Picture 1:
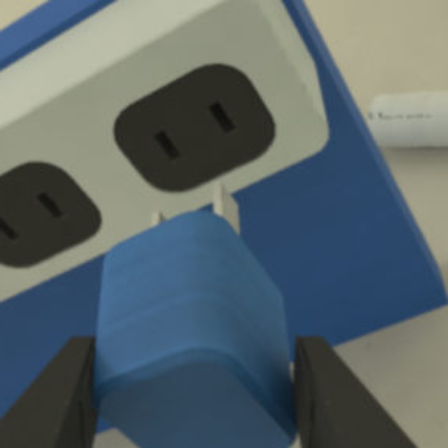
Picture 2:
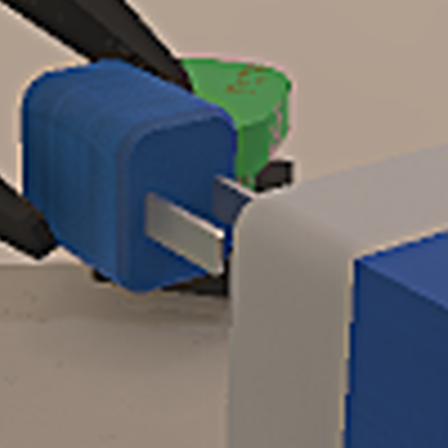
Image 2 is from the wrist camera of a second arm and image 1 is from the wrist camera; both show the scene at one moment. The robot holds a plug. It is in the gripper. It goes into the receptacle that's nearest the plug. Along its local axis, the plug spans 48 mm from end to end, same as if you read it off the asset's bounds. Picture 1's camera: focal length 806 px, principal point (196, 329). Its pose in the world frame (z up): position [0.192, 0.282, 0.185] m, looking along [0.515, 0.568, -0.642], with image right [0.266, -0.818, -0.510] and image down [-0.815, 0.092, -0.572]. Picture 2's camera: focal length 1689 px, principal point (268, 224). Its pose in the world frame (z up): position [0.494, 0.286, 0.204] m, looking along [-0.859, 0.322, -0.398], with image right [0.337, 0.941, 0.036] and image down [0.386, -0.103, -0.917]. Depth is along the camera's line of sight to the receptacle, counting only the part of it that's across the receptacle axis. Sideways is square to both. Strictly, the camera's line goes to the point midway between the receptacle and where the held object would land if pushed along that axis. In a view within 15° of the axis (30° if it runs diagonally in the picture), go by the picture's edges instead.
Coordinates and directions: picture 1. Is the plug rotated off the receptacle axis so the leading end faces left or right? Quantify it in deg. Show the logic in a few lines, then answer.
Leading end at (194, 207)
30 mm back along its center line: (196, 331)
If it were straight, that would be at (196, 331)
The difference has a component of 0.0 px right
At about 6.42 px/mm, that's 0.0 / 6.42 = 0.0 mm
Its rear end leans asin(0.0 / 30) = 0° that way
Answer: 0°

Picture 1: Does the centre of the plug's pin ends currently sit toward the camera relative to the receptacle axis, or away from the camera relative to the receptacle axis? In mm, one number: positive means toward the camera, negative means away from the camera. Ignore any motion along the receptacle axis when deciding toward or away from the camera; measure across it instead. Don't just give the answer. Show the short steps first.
Picture 1: leading end at (194, 207), receptacle at (194, 133)
Picture 2: leading end at (256, 244), receptacle at (365, 308)
Let g be the gap along the axis, d the offset away from picture 1's camera, and s the offset to the right in picture 1
s ≈ -0.2 mm
In picture 1 it looks 13.1 mm out along the axis: 0.56 g + 0.83 d = 13.1
In picture 2 it looks 18.2 mm out along the axis: 0.75 g - 0.6 d + 0.27 s = 18.2
Solving: g = 24.0 mm, d = -0.4 mm
Answer: 0.4

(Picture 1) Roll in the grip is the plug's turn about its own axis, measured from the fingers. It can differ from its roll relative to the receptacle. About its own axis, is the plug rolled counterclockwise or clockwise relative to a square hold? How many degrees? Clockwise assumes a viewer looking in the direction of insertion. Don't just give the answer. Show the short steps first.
Across its leading end, its midline runs from (161, 223) to (228, 191)
Square in the fingers, that would run from (155, 208) to (233, 207)
So it's rolled about 31° counterclockwise
Answer: Counterclockwise, 31°
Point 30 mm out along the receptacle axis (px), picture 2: (230, 233)
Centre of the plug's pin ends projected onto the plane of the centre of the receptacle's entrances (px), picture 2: (365, 305)
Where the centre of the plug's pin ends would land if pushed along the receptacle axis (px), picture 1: (193, 131)

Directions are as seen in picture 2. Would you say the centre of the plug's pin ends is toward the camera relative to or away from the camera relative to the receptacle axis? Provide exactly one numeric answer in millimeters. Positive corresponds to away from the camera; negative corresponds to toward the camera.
-0.3

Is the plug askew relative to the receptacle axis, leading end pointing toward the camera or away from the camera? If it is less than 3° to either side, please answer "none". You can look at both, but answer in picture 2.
none
